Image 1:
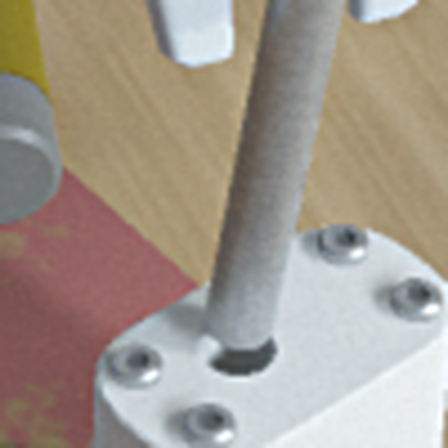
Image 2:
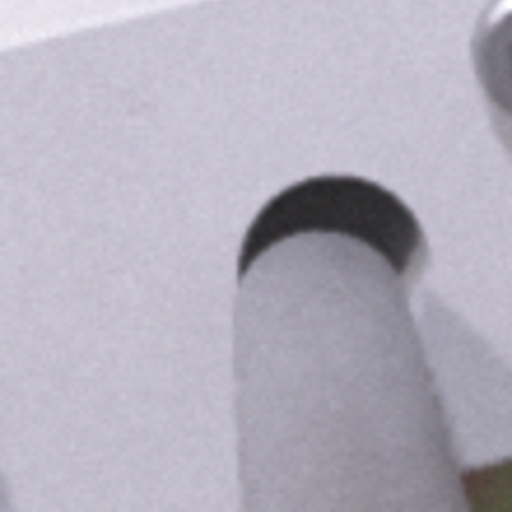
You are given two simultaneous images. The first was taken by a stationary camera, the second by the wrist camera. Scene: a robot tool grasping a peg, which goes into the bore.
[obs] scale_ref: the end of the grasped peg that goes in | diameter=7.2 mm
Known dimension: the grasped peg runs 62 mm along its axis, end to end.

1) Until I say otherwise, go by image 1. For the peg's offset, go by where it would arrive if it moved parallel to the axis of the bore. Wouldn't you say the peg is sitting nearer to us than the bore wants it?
No
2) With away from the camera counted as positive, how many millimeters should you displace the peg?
-1.6 mm
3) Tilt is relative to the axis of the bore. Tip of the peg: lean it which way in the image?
Right
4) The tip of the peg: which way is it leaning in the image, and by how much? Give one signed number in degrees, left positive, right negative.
6°
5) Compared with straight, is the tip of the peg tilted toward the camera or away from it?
The tip is tilted 2° away from the camera.
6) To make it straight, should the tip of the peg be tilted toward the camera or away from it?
The tip should be tilted 2° toward the camera.
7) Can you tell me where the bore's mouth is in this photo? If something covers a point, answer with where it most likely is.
(237, 348)
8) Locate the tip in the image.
(238, 323)
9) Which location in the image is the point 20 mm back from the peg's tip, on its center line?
(267, 182)
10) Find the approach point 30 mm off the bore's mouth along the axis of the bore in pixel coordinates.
(252, 121)
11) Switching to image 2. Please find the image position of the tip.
(321, 322)
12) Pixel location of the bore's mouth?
(334, 271)
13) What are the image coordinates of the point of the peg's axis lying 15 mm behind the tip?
(339, 433)
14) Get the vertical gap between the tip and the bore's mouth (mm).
1.9 mm
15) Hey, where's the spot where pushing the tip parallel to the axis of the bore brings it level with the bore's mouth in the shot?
(316, 306)
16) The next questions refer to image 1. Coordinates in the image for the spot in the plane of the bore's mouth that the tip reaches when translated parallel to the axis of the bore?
(237, 337)
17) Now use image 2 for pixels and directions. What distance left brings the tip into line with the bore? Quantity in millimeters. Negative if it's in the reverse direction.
-1.1
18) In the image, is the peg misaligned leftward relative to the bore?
Yes
